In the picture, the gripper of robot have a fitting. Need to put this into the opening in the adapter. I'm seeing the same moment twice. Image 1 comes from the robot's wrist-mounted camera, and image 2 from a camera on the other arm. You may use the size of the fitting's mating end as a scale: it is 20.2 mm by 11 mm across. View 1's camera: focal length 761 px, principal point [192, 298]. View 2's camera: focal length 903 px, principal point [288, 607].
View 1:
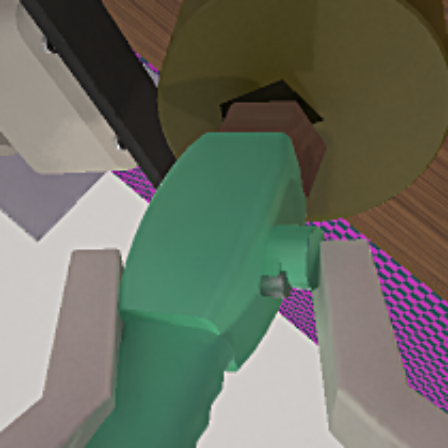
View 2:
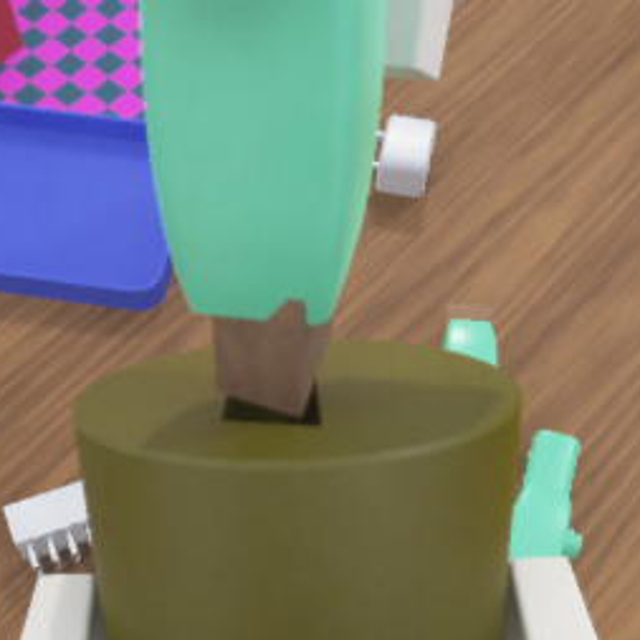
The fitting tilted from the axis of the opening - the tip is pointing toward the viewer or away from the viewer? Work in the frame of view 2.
Away

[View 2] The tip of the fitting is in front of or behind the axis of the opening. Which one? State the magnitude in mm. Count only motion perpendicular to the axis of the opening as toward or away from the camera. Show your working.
View 2: tip at [273, 371], opening at [271, 402]
View 1: tip at [271, 123], opening at [263, 115]
Let g be the gap along the axis, d the offset away from view 2's camera, and s the offset to the right in view 2
s ≈ 0.4 mm
In view 2 it looks 3.7 mm out along the axis: 0.96 g + 0.28 d = 3.7
In view 1 it looks 1.8 mm across the axis (right is positive): 0.83 d + 0.56 s = 1.8
Solving: g = 3.3 mm, d = 1.9 mm
=> Behind, 1.9 mm

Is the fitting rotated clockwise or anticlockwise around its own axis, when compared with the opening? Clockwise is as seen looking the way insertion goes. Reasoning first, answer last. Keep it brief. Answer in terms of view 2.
Across its tip, its midline runs from [232, 367] to [315, 375]
Matched to the opening, that would run from [230, 371] to [316, 371]
So it's rolled about 12° clockwise
=> Clockwise
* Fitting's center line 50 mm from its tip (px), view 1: [179, 337]
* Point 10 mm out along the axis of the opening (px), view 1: [258, 146]
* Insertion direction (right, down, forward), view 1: [0.15, -0.74, 0.66]
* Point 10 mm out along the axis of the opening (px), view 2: [267, 317]
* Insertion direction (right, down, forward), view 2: [0.04, 0.88, 0.48]
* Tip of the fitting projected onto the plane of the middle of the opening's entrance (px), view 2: [274, 397]
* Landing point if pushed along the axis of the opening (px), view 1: [273, 113]

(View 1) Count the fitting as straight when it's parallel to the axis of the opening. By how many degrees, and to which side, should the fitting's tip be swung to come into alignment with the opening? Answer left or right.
11 degrees, left

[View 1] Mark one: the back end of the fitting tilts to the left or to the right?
left
